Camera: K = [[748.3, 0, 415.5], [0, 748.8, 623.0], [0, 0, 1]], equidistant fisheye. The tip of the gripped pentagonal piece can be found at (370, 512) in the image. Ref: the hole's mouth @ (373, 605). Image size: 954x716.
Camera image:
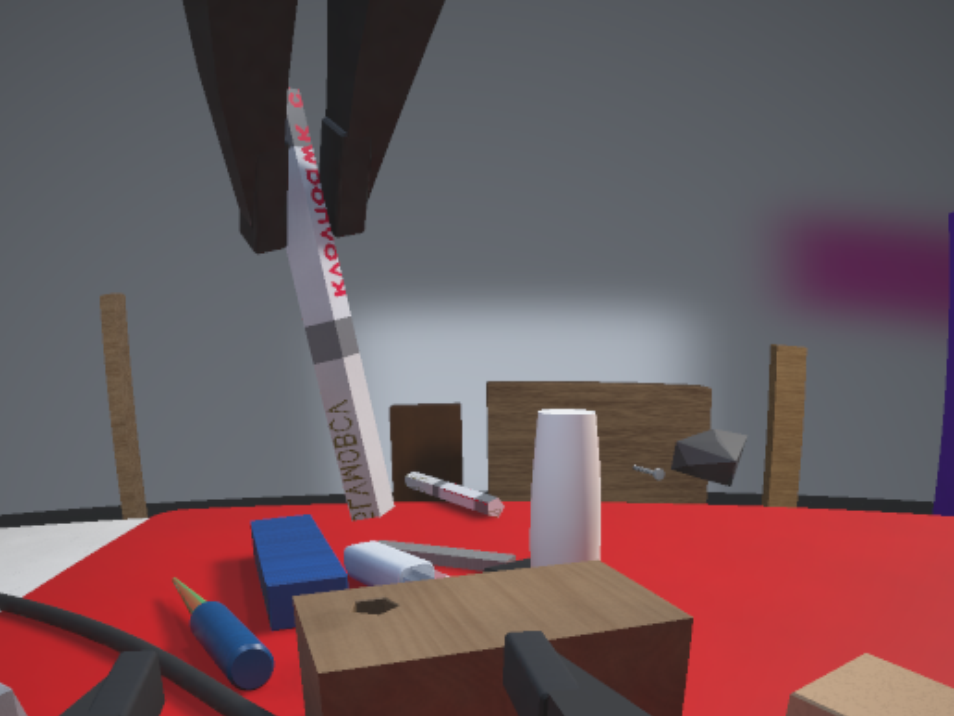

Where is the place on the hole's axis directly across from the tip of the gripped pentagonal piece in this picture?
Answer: (368, 513)
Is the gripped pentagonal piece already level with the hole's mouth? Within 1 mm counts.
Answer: No
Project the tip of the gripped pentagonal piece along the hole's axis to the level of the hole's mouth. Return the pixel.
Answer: (375, 604)
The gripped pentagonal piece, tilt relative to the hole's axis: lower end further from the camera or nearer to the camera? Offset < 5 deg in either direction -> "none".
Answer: none
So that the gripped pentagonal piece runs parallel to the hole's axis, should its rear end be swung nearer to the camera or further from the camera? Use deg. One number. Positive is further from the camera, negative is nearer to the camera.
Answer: 3
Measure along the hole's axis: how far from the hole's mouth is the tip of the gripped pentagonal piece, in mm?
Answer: 20.2 mm
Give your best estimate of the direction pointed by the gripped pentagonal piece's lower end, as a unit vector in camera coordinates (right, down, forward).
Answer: [0.20, 0.88, 0.42]
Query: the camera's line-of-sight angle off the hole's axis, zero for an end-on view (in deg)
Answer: 70
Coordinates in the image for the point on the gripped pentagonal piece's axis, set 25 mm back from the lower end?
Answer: (342, 394)
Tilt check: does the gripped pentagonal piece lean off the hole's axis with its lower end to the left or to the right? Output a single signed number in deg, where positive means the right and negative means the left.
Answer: 10
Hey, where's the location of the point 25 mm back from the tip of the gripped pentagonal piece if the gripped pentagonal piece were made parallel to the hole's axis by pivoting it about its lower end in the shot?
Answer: (363, 390)
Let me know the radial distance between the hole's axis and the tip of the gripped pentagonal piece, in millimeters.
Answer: 0.8
